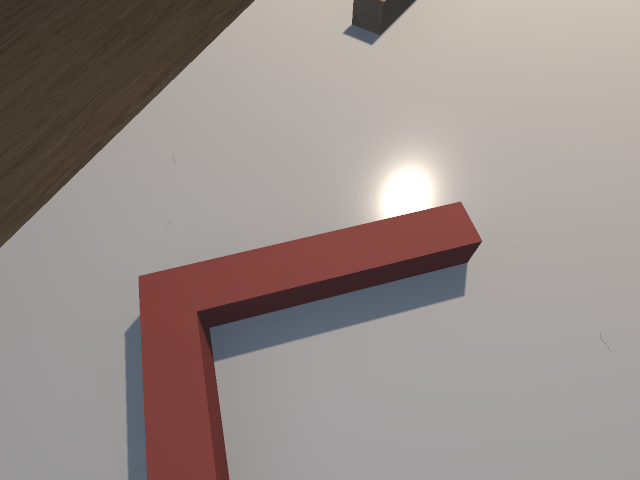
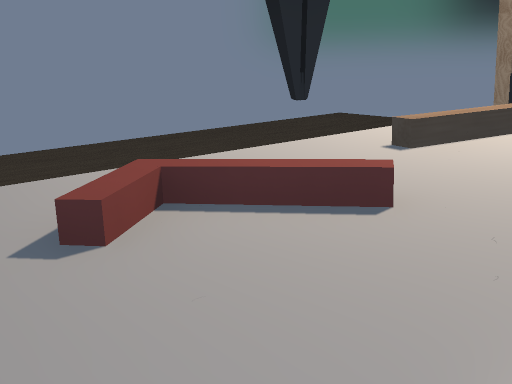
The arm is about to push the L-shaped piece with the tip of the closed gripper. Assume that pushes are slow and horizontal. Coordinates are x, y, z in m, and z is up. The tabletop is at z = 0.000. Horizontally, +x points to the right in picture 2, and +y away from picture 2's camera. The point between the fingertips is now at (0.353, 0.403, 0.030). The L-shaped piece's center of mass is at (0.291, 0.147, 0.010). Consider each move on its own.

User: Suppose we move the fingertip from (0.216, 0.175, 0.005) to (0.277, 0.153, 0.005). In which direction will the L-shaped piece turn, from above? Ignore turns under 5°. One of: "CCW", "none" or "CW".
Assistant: none

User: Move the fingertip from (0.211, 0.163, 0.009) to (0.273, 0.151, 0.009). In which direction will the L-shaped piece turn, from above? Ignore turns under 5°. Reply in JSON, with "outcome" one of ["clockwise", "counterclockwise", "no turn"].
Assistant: {"outcome": "no turn"}

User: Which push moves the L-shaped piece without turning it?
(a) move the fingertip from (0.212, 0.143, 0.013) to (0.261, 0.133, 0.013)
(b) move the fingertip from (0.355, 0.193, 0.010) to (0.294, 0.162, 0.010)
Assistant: (b)
